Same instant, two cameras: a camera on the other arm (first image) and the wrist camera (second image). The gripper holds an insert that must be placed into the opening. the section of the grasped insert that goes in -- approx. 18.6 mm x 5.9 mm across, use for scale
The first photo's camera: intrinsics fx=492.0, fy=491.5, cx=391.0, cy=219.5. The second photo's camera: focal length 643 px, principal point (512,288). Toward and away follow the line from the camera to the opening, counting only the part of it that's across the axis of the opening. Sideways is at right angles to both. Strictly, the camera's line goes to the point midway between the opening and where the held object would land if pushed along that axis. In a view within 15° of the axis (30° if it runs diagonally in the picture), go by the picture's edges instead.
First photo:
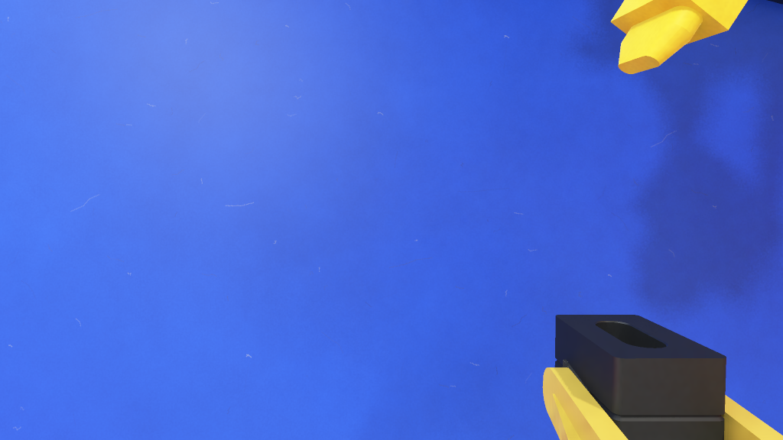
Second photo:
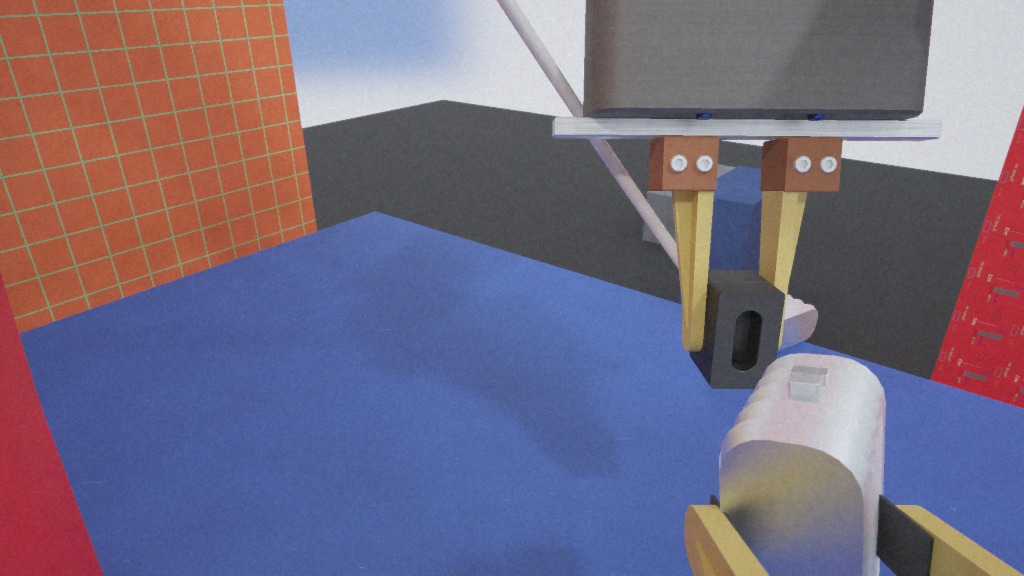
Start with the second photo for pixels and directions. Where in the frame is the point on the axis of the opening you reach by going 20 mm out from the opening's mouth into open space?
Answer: (771,368)
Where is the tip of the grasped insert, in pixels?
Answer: (835,418)
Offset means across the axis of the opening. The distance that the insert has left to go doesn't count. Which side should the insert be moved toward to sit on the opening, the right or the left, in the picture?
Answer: left
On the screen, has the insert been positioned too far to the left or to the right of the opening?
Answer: It has been positioned too far to the right.
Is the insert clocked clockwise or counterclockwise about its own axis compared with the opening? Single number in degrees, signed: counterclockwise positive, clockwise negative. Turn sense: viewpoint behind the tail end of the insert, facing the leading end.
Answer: 8
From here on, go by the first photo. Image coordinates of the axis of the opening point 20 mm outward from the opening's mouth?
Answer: (630,238)
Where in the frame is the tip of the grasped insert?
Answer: (637,65)
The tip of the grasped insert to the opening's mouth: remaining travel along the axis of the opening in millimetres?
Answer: 55.2 mm
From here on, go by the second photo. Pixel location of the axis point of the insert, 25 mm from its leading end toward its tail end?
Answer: (819,468)
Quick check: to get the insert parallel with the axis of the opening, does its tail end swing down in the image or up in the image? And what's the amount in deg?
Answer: 0 degrees
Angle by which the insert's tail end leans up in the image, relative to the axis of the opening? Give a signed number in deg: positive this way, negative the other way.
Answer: 0
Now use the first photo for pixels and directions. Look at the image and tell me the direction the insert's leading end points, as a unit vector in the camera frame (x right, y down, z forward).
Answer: [-0.54, 0.84, 0.04]
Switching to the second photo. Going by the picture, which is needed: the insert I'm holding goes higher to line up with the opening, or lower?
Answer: lower
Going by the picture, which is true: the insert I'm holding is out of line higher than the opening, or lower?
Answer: higher
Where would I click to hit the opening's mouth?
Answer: (746,341)
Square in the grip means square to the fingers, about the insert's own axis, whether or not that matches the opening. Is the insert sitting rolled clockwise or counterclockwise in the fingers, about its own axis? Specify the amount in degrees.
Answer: Counterclockwise, 7 degrees
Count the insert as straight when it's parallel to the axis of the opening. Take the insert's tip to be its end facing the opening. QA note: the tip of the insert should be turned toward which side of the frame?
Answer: Left
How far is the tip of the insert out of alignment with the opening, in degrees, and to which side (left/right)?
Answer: 32 degrees, right
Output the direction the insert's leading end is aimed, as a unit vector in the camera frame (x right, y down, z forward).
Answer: [0.53, -0.25, 0.81]
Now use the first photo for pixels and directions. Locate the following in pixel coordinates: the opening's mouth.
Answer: (628,333)
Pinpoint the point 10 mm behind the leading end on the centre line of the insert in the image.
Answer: (665,22)
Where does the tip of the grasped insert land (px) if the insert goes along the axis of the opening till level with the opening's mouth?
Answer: (632,337)
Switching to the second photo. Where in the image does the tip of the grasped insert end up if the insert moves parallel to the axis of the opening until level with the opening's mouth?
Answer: (750,332)
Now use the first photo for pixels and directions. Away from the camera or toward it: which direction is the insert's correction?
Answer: Away from the camera.
